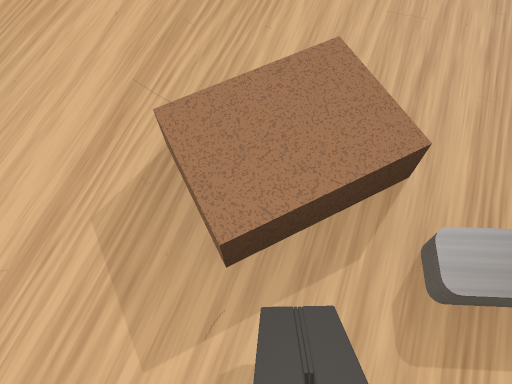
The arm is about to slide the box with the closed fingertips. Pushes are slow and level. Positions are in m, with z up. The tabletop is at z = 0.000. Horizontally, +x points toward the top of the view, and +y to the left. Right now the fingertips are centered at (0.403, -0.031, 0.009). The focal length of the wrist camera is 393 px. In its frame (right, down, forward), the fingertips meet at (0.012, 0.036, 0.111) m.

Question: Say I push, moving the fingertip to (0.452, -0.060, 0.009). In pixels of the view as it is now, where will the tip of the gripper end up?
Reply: (378, 169)

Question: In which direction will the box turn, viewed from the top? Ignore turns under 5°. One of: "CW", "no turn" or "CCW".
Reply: CCW

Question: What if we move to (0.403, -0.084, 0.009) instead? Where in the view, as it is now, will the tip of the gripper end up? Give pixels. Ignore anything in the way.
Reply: (489, 319)

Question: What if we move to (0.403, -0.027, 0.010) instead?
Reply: (284, 319)

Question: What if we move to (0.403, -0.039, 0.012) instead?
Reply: (328, 318)

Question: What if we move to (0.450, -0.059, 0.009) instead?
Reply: (375, 173)
